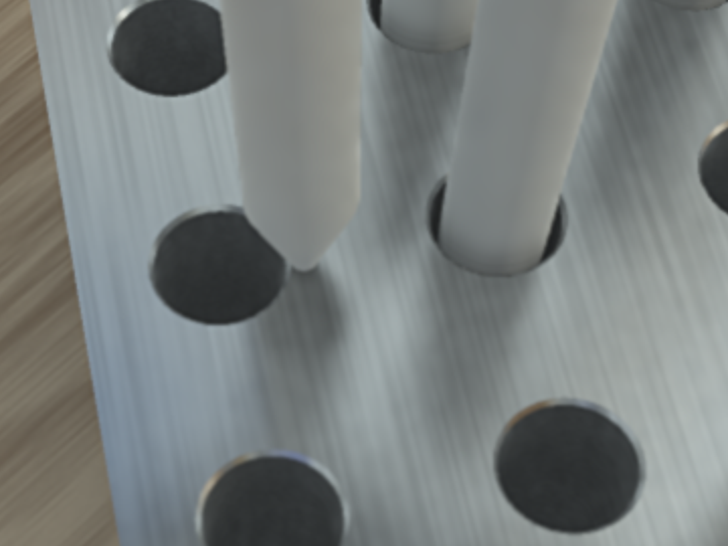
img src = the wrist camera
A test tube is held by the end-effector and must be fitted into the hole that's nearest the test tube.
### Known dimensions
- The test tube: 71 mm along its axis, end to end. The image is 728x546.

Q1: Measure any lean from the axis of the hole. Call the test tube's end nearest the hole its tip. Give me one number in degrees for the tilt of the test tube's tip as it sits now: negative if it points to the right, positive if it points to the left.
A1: -2.4°

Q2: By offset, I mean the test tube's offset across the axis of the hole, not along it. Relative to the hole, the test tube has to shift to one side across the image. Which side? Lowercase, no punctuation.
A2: left

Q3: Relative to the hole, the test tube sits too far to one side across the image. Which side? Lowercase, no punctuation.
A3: right
